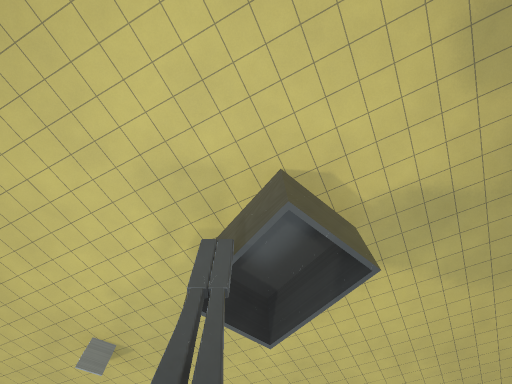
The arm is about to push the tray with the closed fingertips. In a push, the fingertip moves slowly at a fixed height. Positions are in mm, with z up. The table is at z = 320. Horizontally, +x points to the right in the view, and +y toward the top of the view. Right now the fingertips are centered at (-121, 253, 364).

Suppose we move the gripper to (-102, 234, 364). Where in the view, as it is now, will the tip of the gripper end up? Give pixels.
(249, 265)

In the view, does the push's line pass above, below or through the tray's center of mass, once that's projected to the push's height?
Through it

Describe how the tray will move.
It slides along with almost no turn.

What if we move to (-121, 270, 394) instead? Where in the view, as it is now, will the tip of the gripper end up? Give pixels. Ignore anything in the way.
(207, 255)

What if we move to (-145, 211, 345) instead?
(193, 271)

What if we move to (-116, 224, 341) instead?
(231, 254)

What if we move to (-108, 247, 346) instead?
(241, 234)

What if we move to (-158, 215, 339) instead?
(178, 261)

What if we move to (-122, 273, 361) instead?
(214, 214)
